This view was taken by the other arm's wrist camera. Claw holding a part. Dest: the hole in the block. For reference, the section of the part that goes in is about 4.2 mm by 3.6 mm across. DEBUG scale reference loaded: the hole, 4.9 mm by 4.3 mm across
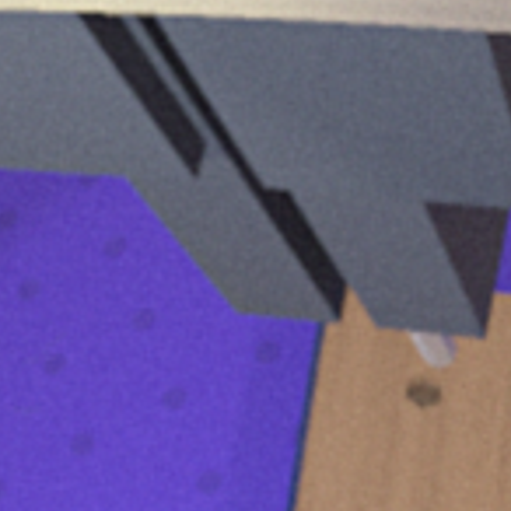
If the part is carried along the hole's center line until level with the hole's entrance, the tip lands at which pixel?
(432, 386)

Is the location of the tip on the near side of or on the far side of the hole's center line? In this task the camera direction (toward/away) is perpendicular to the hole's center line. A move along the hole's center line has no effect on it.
Far side

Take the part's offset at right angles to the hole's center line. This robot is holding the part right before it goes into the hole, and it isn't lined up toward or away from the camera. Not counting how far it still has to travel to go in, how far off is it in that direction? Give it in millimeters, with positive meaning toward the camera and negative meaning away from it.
-1 mm

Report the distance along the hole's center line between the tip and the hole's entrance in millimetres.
9 mm

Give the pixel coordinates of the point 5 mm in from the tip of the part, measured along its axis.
(432, 337)

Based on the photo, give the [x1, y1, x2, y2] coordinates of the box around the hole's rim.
[405, 374, 441, 408]

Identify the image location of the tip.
(441, 352)

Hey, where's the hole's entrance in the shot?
(423, 391)

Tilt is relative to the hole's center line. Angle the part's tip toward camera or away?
toward

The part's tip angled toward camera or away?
away

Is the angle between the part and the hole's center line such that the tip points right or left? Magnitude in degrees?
16 deg right

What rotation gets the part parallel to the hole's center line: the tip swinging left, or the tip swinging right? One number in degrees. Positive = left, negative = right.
16

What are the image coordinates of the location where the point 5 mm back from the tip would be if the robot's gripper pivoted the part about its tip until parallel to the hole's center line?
(446, 332)

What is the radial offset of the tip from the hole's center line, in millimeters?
1
